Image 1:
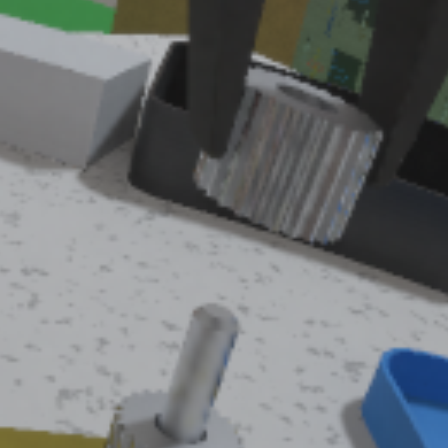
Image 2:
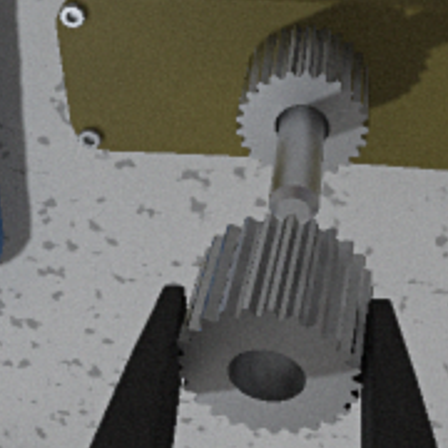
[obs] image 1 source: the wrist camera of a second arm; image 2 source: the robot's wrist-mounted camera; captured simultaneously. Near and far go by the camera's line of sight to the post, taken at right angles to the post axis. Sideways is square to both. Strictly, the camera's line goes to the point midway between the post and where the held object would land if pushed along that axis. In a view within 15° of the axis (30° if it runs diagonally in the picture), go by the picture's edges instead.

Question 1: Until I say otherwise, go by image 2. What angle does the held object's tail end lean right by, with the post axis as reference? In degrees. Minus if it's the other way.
-4.2
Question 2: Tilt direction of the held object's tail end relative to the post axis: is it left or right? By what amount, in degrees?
4.2 deg left
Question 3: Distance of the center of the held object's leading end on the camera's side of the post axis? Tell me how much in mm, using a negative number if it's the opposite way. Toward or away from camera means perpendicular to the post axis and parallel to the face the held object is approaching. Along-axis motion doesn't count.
+8.3
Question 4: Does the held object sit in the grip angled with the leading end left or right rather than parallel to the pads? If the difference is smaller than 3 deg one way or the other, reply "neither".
Right
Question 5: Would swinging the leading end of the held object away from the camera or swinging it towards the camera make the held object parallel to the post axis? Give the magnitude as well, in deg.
0.6 deg towards
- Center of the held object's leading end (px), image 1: (267, 203)
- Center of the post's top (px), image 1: (219, 311)
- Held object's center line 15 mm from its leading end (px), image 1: (293, 135)
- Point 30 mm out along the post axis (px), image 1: (258, 185)
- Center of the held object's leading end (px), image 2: (287, 280)
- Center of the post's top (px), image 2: (293, 210)
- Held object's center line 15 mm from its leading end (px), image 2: (274, 340)
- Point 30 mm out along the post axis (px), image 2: (282, 314)
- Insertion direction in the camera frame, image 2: [0.08, -0.75, 0.66]
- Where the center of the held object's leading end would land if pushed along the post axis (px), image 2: (297, 180)
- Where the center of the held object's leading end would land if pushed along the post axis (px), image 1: (227, 330)
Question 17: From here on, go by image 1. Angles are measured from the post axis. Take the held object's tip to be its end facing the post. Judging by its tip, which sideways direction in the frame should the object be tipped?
Right
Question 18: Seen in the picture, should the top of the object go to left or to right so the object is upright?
left
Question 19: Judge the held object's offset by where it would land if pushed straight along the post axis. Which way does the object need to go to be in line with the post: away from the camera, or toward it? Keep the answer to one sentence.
It needs to go away from the camera.
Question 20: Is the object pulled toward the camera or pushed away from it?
pulled
